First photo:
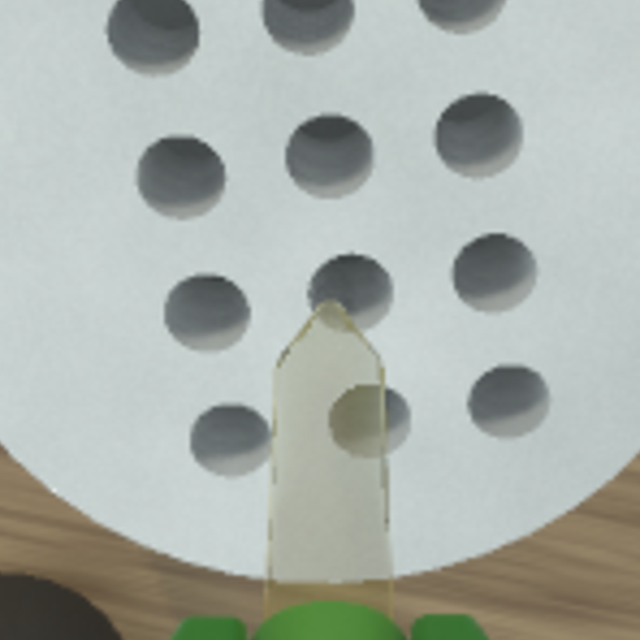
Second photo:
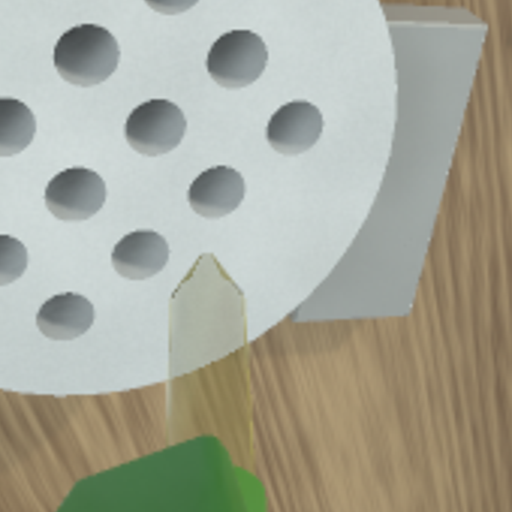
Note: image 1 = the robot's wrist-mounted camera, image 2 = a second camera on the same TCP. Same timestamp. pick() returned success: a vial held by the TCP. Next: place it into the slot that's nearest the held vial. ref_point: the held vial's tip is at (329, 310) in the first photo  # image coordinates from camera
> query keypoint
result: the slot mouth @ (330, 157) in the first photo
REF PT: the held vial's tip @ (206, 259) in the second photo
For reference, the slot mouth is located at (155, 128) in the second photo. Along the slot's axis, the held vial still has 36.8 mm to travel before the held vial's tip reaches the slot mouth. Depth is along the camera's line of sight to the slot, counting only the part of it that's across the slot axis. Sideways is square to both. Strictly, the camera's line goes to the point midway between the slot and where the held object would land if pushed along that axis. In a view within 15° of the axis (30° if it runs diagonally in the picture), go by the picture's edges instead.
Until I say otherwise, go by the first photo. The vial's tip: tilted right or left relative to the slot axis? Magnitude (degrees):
1 deg right
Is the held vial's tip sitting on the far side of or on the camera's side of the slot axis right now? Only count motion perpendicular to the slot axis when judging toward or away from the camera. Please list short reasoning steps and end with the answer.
The first photo: tip at (329, 310), slot at (330, 157)
The second photo: tip at (206, 259), slot at (155, 128)
Let g be the gap along the axis, d the offset away from the first photo's camera, and s the offset to the right in the first photo
s ≈ -0.6 mm
In the first photo it looks 13.3 mm out along the axis: 0.31 g + 0.95 d + 0.01 s = 13.3
In the second photo it looks 17.6 mm out along the axis: 0.49 g + 0.12 d + 0.87 s = 17.6
Solving: g = 36.5 mm, d = 2.1 mm
So: far side
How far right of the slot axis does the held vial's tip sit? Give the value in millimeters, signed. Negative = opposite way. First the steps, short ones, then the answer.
Tip at (329, 310), slot at (330, 157)
Gap along the axis ≈ 36.8 mm
Pushed straight in, it lands at (325, 174)
Its miss has a component of 5.4 px left
Scale that way ≈ 9.12 px/mm
Offset = 5.4 / 9.12 = 0.6 mm
So: -0.6
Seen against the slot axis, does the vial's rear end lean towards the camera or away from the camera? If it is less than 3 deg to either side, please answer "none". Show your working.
If it were straight, the vial would be seen about 24° from end-on
It's seen about 40° from end-on
Its rear end leans 40 - 24 = 16° away from the camera, so its tip points towards the camera
So: away
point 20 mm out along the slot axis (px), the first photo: (333, 221)
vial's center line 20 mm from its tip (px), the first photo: (329, 479)
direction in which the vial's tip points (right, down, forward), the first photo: [-0.03, -0.61, 0.79]
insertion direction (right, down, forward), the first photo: [-0.05, -0.36, 0.93]
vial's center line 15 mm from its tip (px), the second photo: (208, 345)
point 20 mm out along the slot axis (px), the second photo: (188, 189)
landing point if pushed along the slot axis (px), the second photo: (143, 132)
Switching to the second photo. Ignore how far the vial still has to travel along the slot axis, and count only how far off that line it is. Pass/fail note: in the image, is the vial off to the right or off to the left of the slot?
Off to the left
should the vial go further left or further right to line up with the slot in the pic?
further right
